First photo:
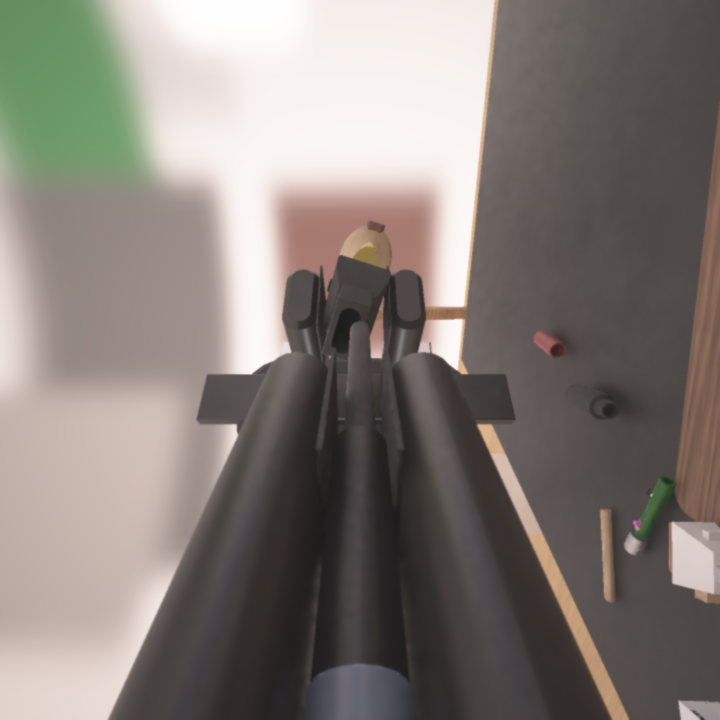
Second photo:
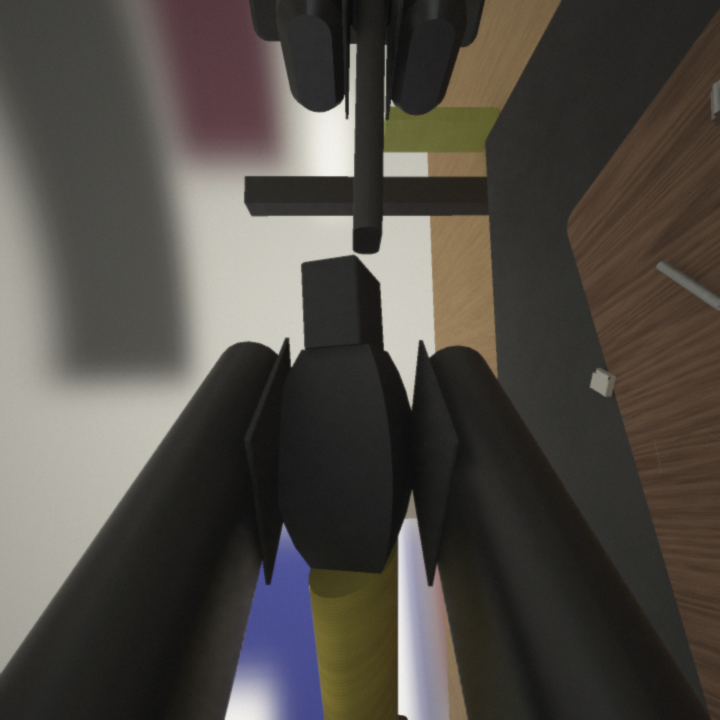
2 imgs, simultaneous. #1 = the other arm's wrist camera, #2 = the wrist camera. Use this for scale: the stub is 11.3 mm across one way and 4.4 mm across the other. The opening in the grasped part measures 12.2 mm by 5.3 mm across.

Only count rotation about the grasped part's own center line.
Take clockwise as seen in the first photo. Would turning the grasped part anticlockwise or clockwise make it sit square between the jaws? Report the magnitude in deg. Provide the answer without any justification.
Anticlockwise, 17°
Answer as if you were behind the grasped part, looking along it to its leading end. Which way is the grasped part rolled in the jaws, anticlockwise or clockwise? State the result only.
Anticlockwise
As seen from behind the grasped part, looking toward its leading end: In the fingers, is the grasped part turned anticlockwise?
Yes
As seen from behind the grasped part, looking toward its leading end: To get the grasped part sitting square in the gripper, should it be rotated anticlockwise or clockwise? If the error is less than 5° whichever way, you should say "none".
Clockwise
